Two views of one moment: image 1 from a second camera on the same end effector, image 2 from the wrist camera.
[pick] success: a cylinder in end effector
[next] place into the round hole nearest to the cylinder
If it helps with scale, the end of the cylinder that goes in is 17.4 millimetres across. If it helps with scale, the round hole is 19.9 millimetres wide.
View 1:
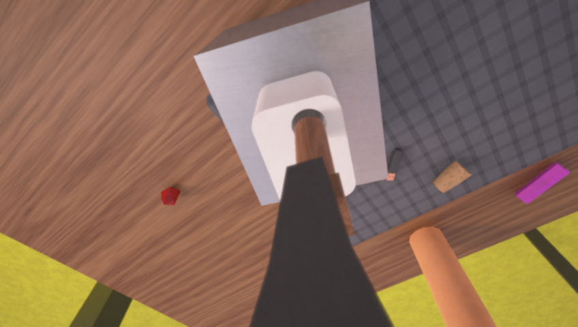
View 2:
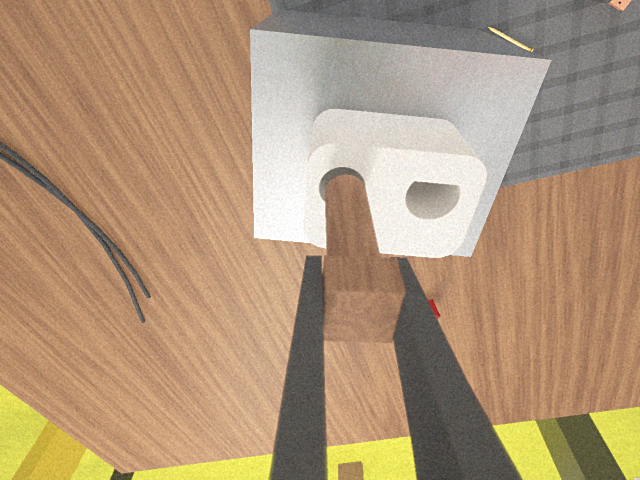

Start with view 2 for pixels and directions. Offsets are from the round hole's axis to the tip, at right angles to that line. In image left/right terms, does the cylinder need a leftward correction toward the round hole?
Yes

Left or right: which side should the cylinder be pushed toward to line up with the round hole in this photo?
left

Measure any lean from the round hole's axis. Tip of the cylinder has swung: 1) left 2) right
1

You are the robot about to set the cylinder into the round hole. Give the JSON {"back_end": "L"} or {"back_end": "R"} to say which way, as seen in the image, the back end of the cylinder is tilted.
{"back_end": "R"}

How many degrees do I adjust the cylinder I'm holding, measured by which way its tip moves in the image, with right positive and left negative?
2°
